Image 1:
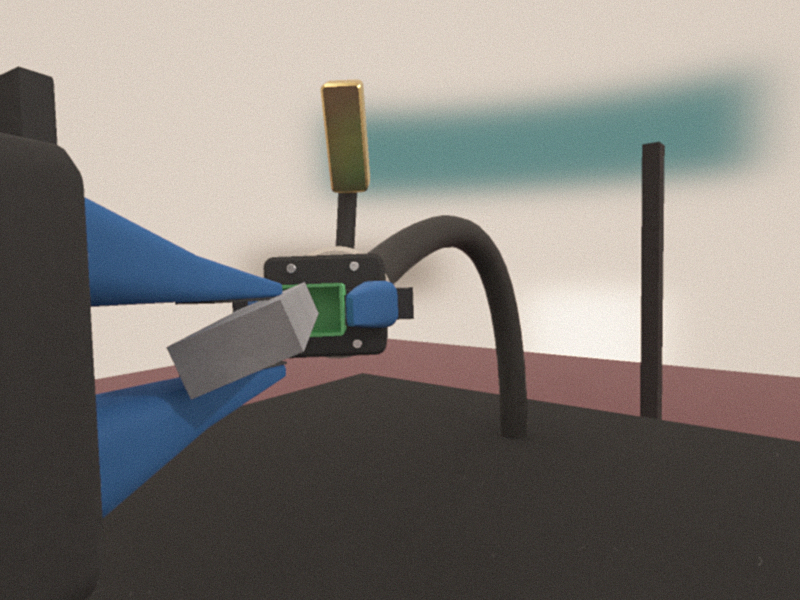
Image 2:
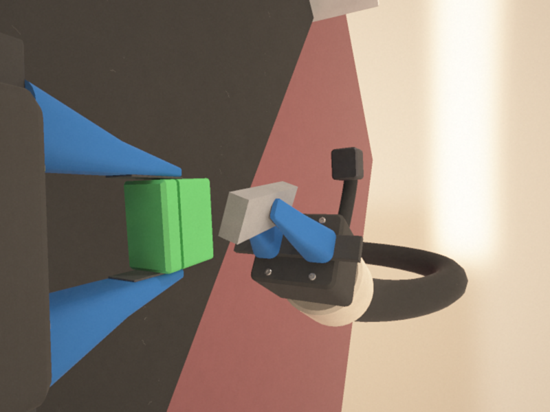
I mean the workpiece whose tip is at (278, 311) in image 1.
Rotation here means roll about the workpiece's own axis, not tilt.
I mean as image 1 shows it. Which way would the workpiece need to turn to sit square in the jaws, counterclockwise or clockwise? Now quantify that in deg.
clockwise, 20.7°
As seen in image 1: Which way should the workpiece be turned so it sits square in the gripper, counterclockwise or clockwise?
clockwise
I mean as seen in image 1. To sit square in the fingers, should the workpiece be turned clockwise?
yes
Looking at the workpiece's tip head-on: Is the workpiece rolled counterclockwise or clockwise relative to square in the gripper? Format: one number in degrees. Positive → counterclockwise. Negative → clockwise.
-20.7
